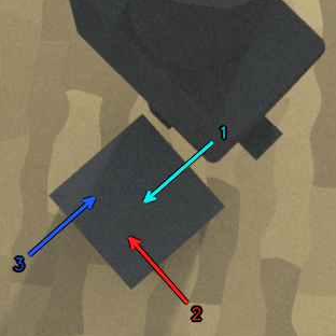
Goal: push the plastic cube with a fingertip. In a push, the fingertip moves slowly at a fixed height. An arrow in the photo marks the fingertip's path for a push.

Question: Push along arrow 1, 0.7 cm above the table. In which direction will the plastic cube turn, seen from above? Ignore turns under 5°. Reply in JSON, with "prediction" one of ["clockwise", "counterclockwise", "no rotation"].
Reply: {"prediction": "no rotation"}
